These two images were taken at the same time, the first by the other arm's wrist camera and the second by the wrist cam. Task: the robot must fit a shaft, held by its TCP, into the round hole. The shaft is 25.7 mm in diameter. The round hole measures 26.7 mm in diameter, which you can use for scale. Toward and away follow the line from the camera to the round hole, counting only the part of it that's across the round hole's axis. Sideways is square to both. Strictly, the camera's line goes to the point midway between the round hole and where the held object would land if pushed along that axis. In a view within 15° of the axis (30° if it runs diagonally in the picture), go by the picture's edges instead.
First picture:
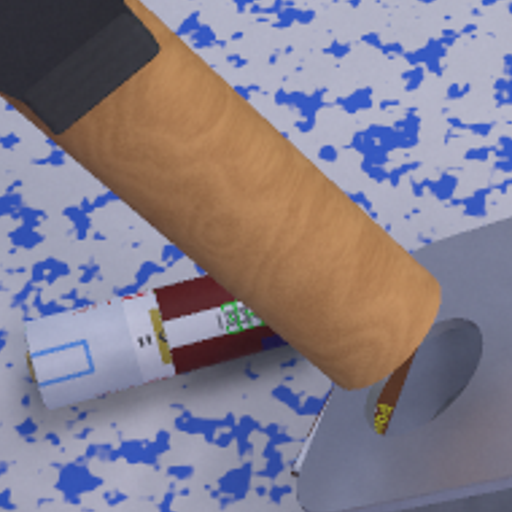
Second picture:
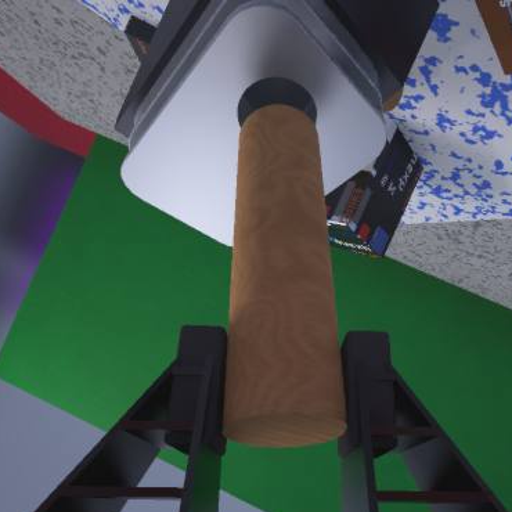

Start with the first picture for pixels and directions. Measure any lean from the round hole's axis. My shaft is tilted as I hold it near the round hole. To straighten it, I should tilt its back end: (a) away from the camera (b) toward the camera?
b

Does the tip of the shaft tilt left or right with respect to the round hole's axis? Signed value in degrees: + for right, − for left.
3

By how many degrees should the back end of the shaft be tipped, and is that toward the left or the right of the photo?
3°, toward the right.

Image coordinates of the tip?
[385, 330]

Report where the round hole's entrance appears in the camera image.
[423, 375]

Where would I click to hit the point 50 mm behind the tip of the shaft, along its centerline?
[184, 149]

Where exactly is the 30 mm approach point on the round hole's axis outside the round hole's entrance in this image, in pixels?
[317, 270]

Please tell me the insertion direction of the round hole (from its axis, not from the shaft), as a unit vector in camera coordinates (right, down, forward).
[0.58, 0.63, 0.51]

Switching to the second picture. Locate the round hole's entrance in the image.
[277, 117]

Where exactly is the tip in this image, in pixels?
[279, 143]

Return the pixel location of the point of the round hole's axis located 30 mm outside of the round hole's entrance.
[276, 182]

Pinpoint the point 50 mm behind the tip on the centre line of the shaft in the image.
[281, 265]

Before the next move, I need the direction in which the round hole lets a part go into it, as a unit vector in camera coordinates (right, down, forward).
[-0.02, -0.89, 0.45]

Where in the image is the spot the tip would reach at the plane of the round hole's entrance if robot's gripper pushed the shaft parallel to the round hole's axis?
[279, 120]

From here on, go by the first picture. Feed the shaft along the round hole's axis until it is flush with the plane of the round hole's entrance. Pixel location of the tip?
[425, 371]

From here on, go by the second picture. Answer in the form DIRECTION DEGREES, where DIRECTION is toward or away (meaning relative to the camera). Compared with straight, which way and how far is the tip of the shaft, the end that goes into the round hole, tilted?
away 3

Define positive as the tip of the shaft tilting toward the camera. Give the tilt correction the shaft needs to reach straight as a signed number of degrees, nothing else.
3
